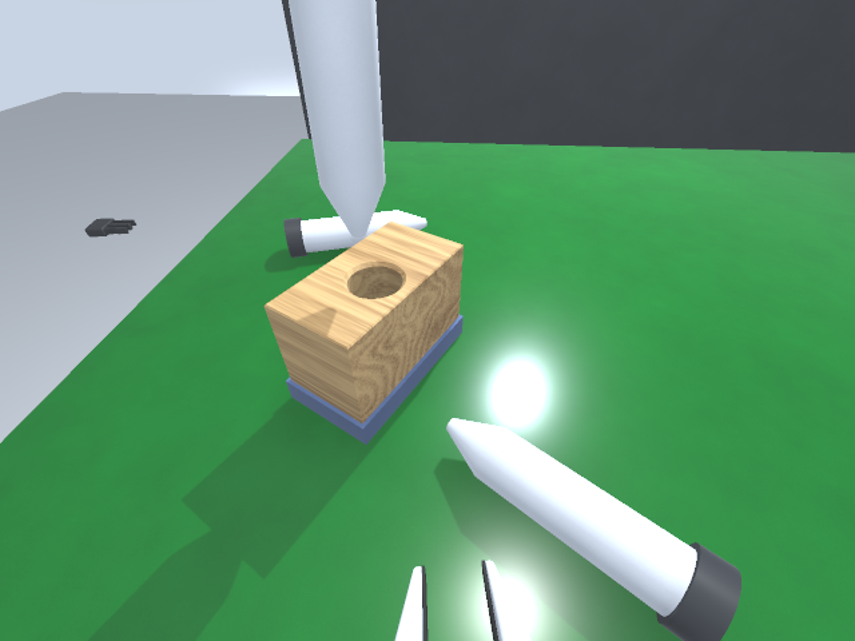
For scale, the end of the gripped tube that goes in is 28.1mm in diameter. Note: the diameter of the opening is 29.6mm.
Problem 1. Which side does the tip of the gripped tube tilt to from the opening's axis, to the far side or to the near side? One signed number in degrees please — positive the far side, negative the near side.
0
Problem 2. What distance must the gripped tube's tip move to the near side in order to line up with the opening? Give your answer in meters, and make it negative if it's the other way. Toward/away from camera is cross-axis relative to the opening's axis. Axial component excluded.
-0.0014
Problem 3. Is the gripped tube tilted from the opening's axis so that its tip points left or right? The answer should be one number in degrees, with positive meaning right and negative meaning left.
-1
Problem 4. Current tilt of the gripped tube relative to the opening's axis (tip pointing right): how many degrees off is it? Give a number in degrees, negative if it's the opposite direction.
-1
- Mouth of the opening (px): x=374, y=279
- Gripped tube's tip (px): x=358, y=233
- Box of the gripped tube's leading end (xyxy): [351, 230, 366, 237]
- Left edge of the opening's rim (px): x=346, y=282
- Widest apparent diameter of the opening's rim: 56 px
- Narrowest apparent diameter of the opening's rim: 33 px
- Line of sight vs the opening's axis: 54 degrees
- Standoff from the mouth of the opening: 0.0281 m
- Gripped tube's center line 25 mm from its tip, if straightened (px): x=351, y=182
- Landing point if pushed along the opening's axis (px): x=365, y=281
